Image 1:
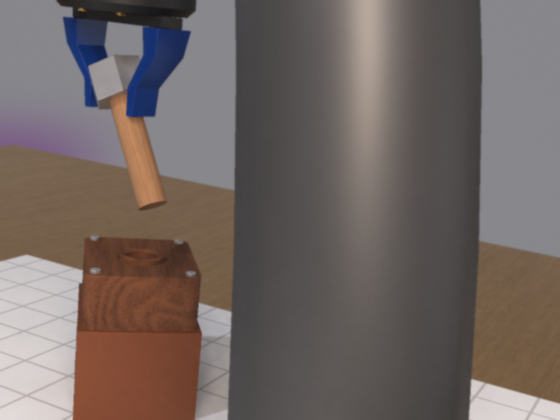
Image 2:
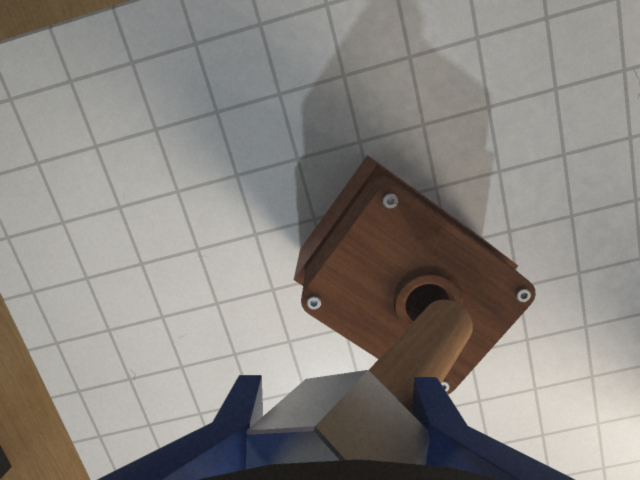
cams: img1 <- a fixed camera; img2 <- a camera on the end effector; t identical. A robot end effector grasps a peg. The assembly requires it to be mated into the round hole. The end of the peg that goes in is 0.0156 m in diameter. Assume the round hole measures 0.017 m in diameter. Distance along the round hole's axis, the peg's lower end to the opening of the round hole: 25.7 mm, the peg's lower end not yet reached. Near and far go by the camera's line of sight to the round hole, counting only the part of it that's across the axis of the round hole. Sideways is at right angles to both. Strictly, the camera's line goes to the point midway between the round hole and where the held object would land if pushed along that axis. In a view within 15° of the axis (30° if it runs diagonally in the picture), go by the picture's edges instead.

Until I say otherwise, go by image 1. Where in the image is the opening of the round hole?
[141, 253]
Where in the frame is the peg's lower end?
[153, 205]
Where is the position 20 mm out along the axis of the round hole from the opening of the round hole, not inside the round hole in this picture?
[144, 217]
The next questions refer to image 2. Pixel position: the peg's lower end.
[447, 323]
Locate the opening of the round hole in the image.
[428, 306]
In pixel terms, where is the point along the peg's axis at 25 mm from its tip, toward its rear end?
[420, 358]
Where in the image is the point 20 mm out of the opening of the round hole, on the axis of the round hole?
[441, 330]
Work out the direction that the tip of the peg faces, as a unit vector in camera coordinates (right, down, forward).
[0.52, -0.23, 0.82]
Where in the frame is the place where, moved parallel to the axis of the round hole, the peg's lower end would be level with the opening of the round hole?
[429, 292]
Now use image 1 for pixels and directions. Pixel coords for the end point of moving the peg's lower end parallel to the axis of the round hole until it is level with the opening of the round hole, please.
[149, 252]
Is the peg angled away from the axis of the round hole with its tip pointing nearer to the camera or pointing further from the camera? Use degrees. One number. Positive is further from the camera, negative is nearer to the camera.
-24
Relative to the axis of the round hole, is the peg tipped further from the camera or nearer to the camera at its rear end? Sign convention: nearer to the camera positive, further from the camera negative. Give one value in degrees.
-24
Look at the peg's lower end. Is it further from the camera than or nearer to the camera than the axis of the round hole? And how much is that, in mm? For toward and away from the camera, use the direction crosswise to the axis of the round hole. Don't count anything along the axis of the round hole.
3.6 mm further
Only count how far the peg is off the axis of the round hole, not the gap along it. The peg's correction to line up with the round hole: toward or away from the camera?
Toward
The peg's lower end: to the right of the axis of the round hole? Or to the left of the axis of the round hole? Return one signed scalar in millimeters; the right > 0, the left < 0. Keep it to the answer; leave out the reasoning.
4.2
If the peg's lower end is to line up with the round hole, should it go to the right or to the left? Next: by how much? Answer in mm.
4.2 mm left
